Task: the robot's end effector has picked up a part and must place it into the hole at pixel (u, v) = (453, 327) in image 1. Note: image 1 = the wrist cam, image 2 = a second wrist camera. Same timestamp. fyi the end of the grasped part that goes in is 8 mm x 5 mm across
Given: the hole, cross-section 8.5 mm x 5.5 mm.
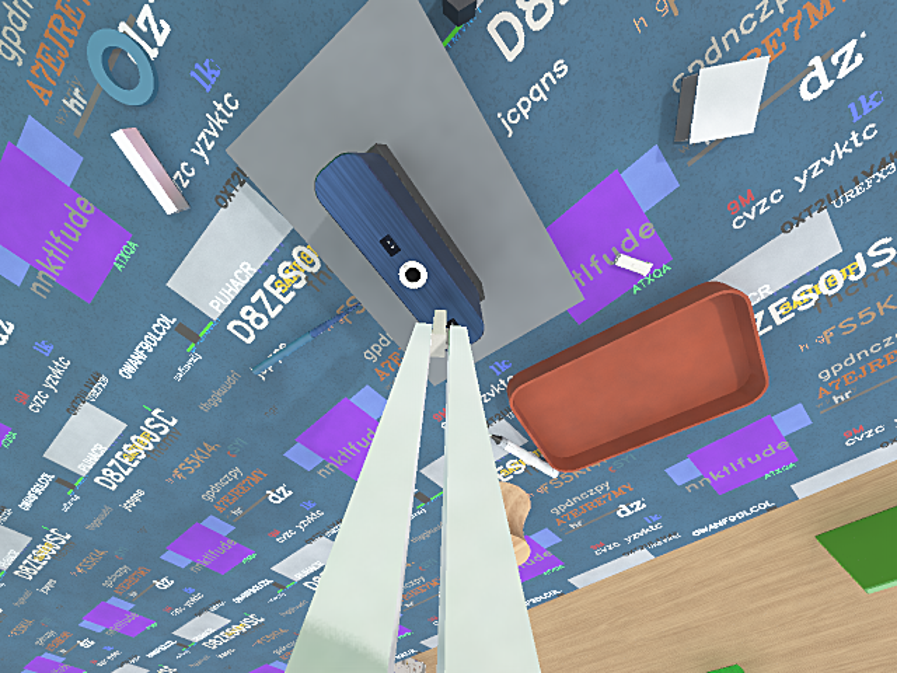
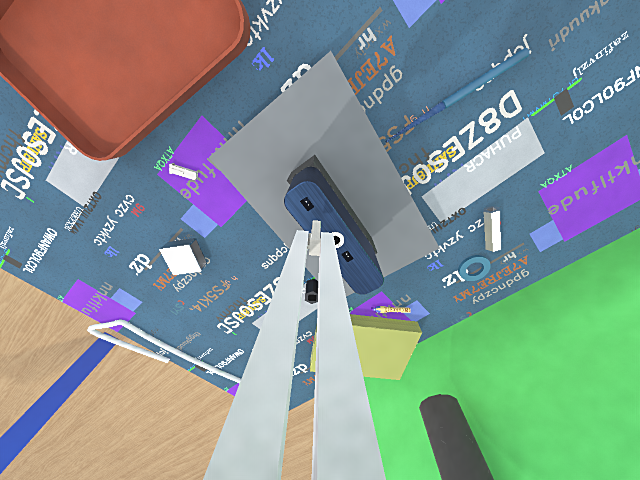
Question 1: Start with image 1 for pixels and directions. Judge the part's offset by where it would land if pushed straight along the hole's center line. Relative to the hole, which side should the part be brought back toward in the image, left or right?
Right

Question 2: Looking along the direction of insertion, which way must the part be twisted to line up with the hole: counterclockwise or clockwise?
counterclockwise

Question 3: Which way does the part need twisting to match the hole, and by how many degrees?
Counterclockwise, 40.1°

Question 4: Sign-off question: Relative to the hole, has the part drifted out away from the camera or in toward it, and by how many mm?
In toward the camera, 9.9 mm

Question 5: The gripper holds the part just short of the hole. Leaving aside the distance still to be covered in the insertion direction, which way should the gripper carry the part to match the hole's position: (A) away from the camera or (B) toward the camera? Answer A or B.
A
